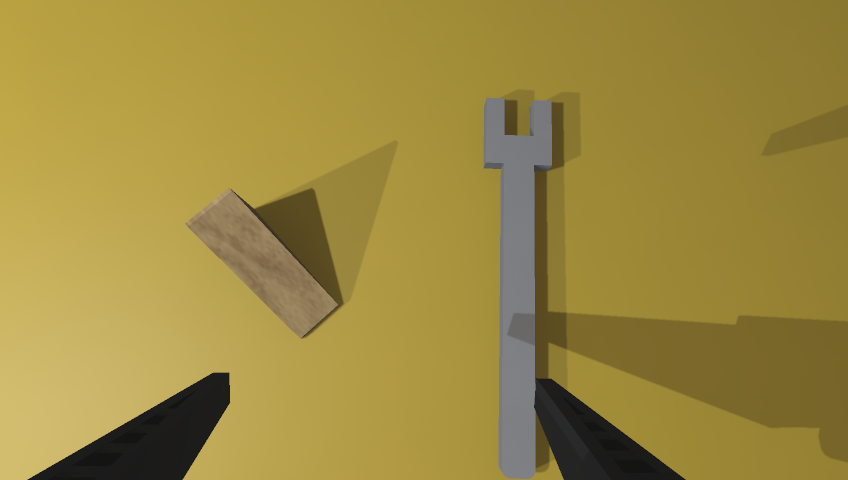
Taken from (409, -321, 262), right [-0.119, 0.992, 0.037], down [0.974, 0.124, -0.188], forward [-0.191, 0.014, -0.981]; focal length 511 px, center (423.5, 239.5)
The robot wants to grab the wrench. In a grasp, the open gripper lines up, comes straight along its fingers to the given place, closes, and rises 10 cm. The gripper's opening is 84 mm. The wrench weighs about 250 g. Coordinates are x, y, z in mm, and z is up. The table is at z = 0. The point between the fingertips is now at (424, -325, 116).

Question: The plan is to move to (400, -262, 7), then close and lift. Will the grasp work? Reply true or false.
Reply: true

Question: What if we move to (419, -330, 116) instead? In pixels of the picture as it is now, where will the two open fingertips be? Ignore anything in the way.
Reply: (215, 366) and (519, 371)

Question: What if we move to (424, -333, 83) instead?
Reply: (239, 375) and (488, 380)
